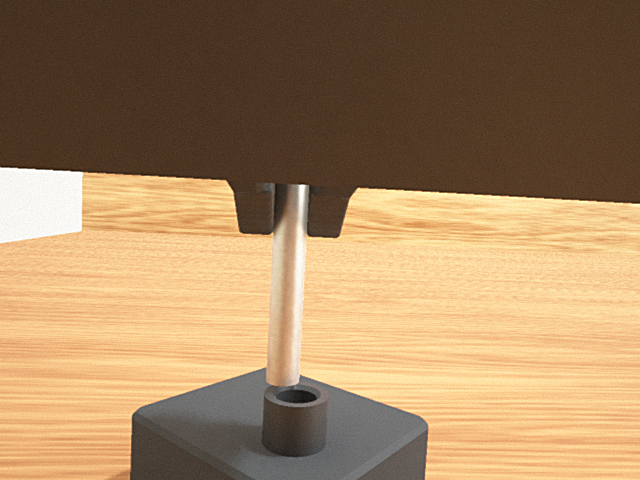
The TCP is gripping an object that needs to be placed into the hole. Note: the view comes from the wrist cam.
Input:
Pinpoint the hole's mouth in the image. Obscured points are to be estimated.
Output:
(296, 393)
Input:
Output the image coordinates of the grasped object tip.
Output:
(282, 380)
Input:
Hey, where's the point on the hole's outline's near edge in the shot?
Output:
(296, 401)
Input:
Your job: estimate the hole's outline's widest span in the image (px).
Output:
41 px
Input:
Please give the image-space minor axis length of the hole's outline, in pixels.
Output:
16 px
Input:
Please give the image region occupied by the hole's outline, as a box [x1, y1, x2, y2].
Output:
[276, 385, 317, 401]
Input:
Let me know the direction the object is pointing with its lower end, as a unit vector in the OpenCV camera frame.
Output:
[-0.05, 1.00, 0.07]
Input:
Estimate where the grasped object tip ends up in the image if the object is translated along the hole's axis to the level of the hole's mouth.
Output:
(282, 387)
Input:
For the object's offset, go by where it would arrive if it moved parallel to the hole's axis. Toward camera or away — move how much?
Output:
3.4 mm toward the camera.
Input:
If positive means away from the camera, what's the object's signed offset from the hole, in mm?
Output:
+3.4 mm
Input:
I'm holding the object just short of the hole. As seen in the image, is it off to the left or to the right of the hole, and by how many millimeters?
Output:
To the left, 3.3 mm
